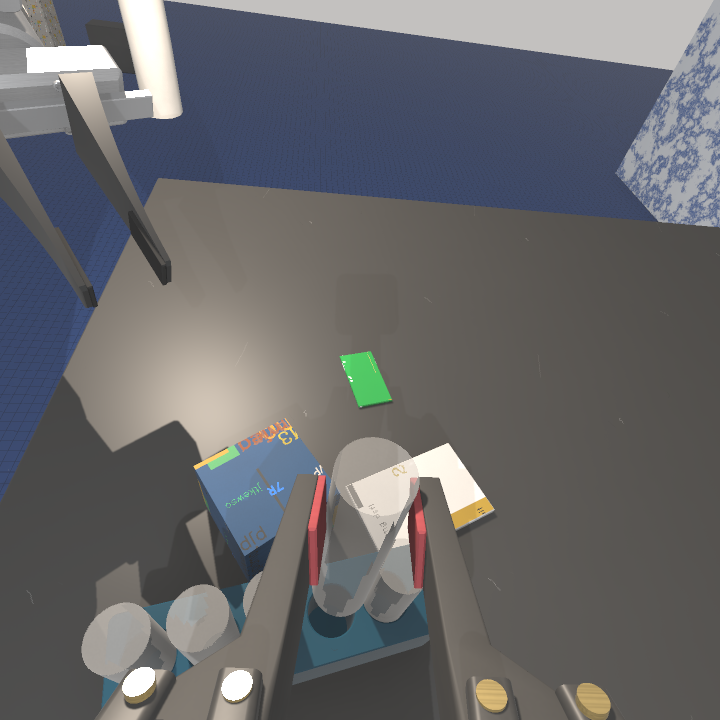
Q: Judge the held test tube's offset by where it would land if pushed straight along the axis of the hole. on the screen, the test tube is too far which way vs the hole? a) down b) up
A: a
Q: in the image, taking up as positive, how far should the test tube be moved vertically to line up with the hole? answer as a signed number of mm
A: +2.2 mm
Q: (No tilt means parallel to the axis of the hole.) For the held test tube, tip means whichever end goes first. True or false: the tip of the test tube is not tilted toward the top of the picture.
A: True
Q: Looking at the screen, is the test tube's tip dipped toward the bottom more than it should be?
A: Yes
